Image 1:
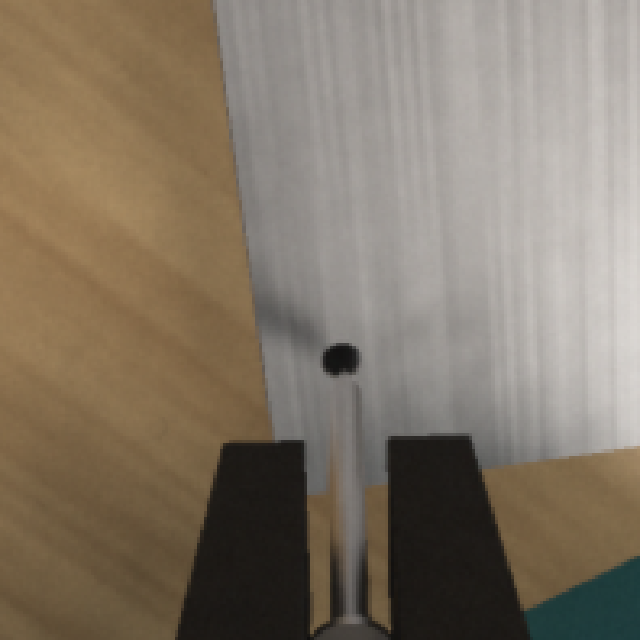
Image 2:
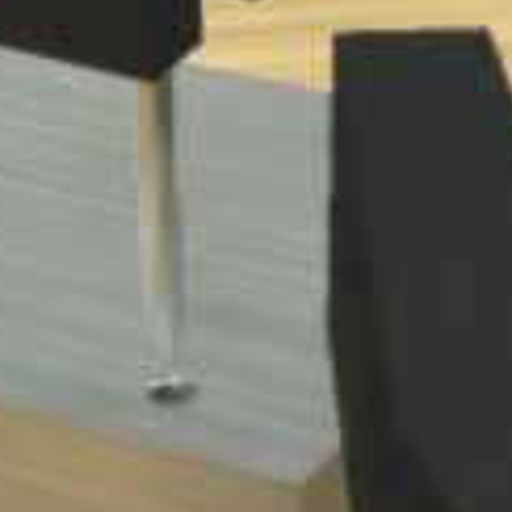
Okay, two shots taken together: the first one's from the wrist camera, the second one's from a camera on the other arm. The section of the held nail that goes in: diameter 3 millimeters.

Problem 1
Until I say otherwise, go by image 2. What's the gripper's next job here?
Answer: Tilt the held nail's rear end 3 deg to the right and 5 deg further from the camera, pivoting on its tip. Then guide it straight in.
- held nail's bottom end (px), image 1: (344, 372)
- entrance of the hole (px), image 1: (341, 361)
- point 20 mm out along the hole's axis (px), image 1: (367, 465)
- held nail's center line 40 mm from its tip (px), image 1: (350, 613)
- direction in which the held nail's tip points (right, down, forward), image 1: [0.03, -0.57, 0.82]
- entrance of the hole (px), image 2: (170, 392)
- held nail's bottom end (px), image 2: (170, 363)
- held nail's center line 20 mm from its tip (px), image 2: (155, 113)
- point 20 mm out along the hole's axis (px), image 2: (173, 133)
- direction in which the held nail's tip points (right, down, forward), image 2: [0.09, 0.82, 0.56]
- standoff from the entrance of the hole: 2.4 mm
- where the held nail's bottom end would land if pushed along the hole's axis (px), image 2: (170, 392)
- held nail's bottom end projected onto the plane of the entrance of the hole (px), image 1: (341, 361)
